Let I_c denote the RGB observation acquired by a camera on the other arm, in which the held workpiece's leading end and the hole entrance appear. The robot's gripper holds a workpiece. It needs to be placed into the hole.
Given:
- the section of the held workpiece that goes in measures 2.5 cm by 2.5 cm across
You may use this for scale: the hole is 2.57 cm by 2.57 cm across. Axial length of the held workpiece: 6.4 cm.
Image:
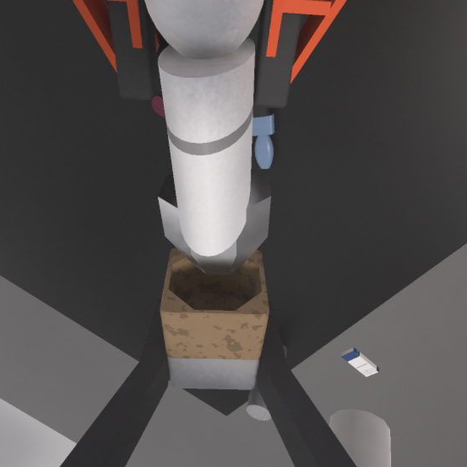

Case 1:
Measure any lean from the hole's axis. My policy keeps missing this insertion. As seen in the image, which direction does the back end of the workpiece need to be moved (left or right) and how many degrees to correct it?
Right, 4 degrees
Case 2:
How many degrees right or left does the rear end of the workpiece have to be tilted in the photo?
4° right.
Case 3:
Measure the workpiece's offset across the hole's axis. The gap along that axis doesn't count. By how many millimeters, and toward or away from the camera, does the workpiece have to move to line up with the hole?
1.7 mm toward the camera.
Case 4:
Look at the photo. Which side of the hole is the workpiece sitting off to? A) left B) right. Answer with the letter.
B
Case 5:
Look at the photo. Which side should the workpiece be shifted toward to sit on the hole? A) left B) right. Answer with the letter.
A
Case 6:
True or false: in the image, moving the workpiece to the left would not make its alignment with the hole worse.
True
